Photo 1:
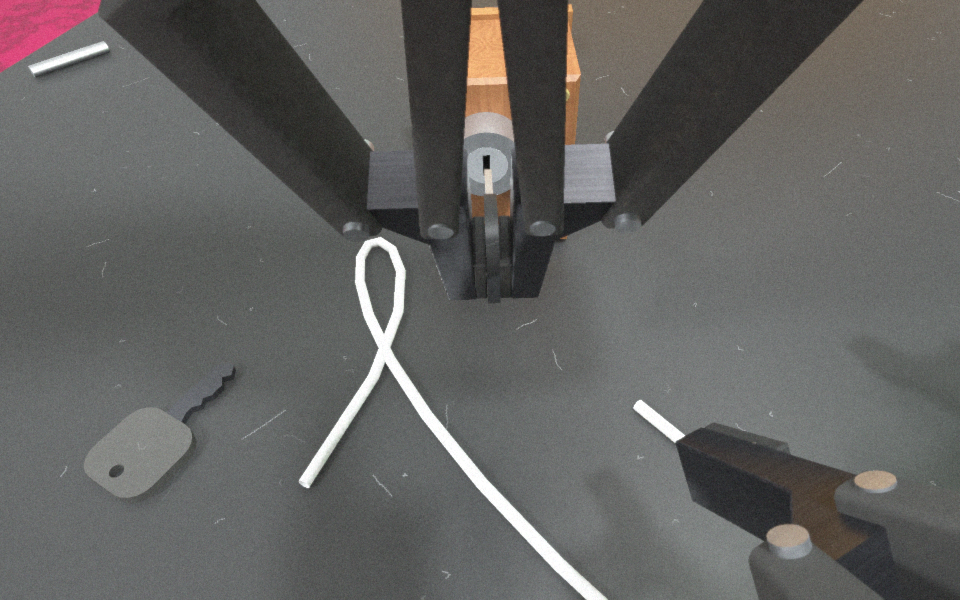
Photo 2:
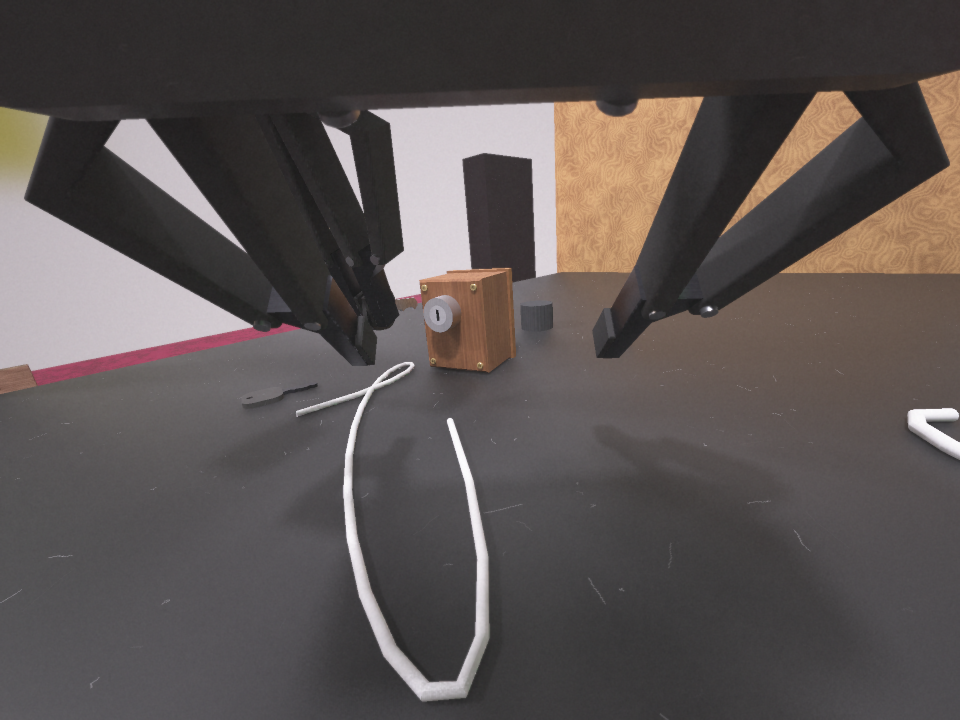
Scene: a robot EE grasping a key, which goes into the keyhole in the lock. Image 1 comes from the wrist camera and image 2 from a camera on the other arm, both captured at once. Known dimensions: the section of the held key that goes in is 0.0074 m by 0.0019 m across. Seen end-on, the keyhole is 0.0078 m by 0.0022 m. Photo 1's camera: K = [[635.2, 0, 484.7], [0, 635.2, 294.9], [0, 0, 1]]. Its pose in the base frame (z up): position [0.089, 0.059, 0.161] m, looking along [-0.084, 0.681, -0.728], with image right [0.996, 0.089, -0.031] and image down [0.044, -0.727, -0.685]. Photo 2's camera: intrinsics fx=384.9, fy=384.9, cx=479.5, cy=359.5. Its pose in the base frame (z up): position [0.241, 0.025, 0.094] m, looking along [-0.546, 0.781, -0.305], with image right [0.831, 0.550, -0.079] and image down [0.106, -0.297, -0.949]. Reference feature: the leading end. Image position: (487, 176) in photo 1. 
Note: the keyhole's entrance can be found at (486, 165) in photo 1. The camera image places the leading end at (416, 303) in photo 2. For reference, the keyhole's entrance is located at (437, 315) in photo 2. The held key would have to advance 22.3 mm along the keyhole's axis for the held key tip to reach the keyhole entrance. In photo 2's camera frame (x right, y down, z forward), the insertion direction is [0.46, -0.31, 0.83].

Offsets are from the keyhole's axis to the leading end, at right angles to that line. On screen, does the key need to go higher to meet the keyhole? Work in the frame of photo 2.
No

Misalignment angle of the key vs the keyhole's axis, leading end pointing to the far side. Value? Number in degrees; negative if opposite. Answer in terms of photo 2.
+2.5

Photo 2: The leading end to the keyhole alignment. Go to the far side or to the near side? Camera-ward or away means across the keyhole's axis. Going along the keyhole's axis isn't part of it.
far side

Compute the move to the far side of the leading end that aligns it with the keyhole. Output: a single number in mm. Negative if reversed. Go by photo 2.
+3.8
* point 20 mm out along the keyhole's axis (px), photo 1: (487, 206)
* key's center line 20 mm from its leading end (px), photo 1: (490, 217)
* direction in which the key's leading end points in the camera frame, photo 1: [-0.02, -0.65, 0.76]
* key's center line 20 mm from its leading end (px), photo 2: (395, 306)
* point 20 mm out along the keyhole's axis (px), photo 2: (420, 322)
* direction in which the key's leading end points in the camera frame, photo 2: [0.45, -0.21, 0.87]
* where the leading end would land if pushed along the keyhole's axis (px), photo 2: (436, 297)
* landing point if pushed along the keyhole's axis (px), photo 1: (486, 131)

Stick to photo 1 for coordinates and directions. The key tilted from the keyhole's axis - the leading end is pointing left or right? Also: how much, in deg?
0.8° left
